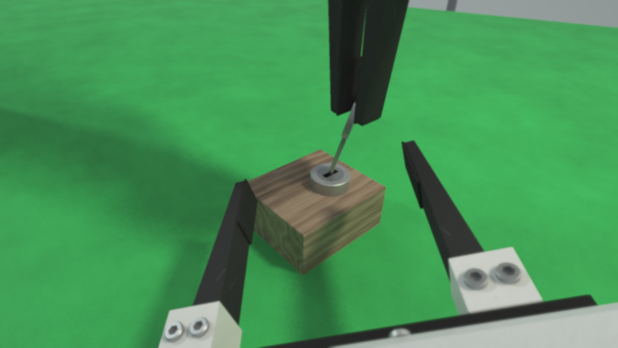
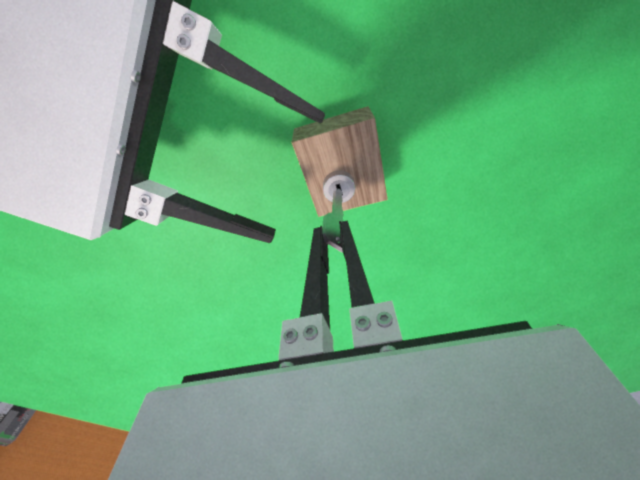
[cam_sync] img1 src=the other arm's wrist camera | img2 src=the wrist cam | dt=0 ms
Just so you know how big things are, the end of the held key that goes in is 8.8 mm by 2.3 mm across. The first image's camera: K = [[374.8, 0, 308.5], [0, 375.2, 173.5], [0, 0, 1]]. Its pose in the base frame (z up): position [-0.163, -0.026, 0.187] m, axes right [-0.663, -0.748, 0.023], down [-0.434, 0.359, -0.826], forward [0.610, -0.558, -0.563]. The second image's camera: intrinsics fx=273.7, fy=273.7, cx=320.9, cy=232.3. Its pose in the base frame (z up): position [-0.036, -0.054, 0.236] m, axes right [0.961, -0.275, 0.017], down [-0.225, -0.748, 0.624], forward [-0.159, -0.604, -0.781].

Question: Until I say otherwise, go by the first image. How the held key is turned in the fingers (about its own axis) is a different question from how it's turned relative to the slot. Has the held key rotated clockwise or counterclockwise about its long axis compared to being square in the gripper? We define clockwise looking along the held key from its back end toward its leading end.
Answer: counterclockwise
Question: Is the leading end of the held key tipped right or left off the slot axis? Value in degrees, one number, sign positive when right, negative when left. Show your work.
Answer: Leading end at [330, 172]
30 mm back along its center line: [350, 123]
If it were straight, that would be at [334, 121]
The difference has a component of 16.6 px right
At about 2.03 px/mm, that's 16.6 / 2.03 = 8.2 mm
Its back end leans asin(8.2 / 30) = 16° that way, so its leading end points left
=> -16
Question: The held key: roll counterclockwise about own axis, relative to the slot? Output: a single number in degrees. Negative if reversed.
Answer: 31
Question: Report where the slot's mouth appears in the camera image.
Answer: [330, 173]
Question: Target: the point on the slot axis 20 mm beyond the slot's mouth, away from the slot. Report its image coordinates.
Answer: [332, 140]
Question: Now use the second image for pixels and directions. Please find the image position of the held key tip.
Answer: [339, 190]
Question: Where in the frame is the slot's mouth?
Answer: [339, 189]
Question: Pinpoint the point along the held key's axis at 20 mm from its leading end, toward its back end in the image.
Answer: [338, 213]
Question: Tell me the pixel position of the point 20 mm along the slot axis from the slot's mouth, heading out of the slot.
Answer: [341, 206]
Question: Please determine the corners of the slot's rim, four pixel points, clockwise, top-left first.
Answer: [335, 184], [339, 183], [343, 195], [338, 196]
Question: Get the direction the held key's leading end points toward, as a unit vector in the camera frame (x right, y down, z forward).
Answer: [0.08, -0.80, 0.59]
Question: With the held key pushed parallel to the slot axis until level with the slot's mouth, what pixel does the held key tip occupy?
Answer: [339, 190]
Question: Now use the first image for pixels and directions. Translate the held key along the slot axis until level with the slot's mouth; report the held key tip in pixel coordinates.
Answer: [330, 173]
